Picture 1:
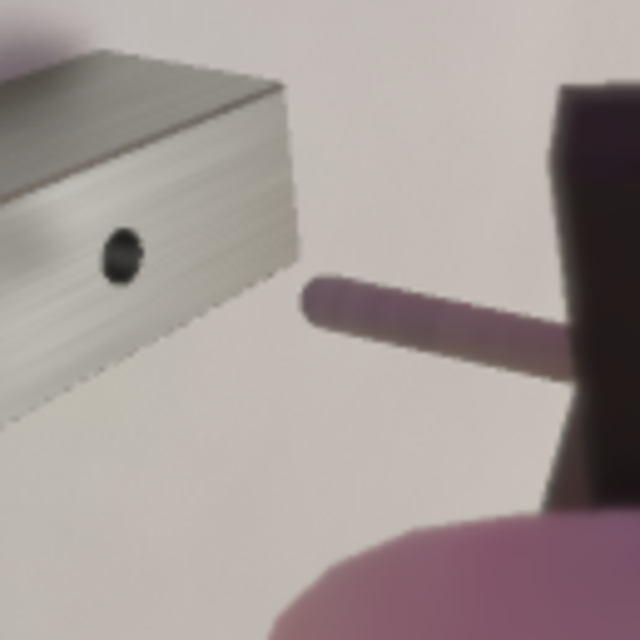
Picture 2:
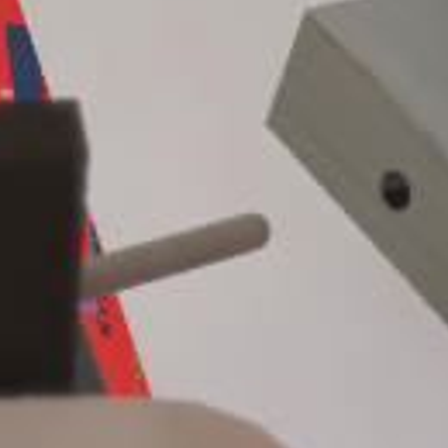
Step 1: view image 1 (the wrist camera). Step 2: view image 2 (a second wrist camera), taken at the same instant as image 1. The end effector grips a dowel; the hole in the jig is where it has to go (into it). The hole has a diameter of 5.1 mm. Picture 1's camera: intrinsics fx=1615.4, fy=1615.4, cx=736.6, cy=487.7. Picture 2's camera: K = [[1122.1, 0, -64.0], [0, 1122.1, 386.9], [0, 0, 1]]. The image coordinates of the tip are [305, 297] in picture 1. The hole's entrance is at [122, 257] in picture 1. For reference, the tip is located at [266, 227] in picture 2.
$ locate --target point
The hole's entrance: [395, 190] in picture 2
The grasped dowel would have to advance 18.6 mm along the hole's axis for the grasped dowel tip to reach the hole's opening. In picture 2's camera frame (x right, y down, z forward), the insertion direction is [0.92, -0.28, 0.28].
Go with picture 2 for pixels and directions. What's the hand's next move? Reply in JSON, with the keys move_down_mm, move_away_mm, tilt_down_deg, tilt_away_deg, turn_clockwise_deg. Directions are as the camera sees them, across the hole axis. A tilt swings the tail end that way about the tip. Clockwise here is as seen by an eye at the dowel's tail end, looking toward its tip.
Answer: {"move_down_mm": 0.0, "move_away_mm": -0.1, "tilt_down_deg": 0, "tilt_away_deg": 0, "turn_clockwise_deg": 0}
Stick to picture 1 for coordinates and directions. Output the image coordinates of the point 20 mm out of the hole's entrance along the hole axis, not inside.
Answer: [318, 301]
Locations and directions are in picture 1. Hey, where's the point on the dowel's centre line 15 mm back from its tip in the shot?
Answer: [463, 331]
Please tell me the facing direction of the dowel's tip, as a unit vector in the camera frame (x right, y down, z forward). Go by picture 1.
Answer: [-0.93, -0.22, 0.31]
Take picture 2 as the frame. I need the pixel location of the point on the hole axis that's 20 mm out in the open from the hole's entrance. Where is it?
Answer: [257, 230]
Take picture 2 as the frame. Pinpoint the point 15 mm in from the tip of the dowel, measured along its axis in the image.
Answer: [156, 259]
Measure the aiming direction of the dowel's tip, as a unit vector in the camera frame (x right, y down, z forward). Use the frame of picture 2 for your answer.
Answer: [0.92, -0.28, 0.27]
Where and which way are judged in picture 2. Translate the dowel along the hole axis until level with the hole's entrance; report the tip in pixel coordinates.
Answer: [394, 190]
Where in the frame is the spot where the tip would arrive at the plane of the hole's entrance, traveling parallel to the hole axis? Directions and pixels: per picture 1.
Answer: [123, 256]
